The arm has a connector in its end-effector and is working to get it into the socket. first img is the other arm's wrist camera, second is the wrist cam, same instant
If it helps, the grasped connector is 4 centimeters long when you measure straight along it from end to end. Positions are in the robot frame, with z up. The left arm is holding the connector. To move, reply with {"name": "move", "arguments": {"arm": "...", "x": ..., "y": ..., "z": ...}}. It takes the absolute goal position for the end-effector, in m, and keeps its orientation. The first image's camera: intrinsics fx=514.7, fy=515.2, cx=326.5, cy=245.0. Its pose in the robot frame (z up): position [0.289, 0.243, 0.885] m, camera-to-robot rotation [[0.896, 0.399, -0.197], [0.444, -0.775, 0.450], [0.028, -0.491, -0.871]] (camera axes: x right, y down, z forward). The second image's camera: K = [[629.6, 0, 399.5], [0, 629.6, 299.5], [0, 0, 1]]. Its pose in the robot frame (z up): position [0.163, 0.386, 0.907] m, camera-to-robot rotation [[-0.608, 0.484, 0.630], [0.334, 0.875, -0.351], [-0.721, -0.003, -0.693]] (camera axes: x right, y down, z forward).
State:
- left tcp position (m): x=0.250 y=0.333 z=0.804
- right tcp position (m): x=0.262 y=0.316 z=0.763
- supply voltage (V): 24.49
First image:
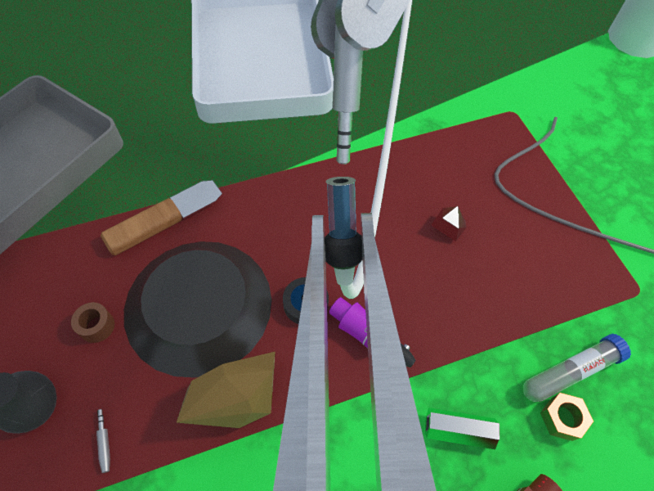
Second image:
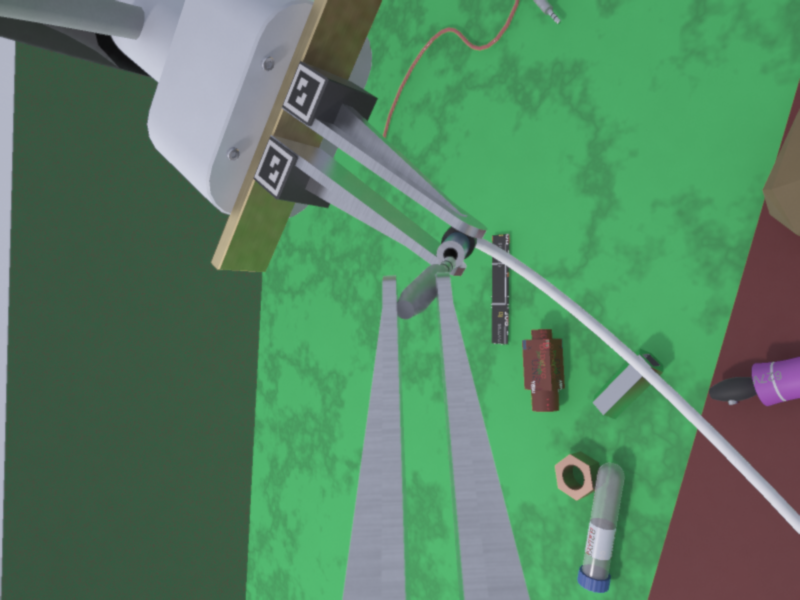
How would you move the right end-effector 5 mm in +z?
{"name": "move", "arguments": {"arm": "right", "x": 0.262, "y": 0.316, "z": 0.768}}

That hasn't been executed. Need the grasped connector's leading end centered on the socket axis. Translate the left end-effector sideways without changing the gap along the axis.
{"name": "move", "arguments": {"arm": "left", "x": 0.250, "y": 0.332, "z": 0.805}}

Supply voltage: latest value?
24.49 V
